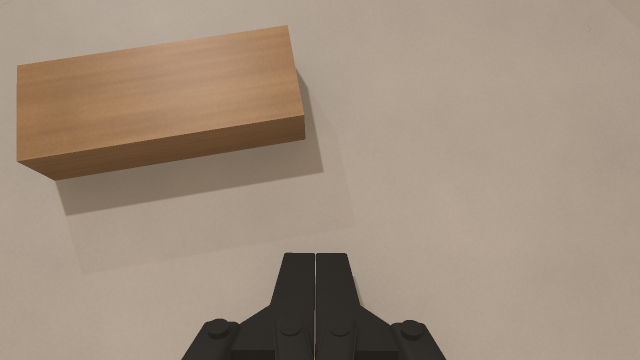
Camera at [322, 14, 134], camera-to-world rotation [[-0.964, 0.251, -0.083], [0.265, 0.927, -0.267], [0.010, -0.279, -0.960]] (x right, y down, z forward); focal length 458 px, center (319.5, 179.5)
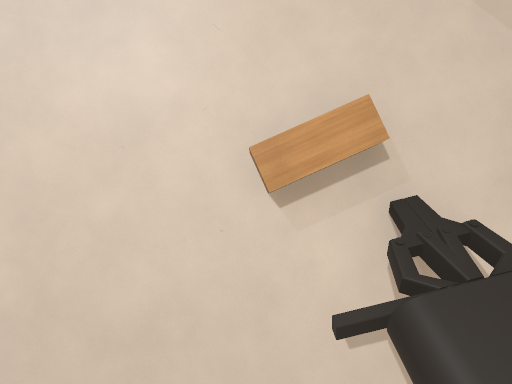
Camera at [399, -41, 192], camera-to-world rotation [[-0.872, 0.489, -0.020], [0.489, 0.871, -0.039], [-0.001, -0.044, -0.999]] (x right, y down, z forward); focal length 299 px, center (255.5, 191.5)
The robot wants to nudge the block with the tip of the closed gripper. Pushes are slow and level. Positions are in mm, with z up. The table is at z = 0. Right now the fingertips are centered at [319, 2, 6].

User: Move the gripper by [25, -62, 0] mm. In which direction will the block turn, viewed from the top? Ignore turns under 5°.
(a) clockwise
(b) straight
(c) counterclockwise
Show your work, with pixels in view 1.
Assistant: The push goes from [315, 267] to [183, 91].
In view 1, it goes mostly up.
The center of mass is at [168, 104]. Projected to the push's height, it's at [172, 109].
The push's line passes right of the center of mass.
Pushing up, right of the center of mass, turns it counterclockwise.
Answer: c
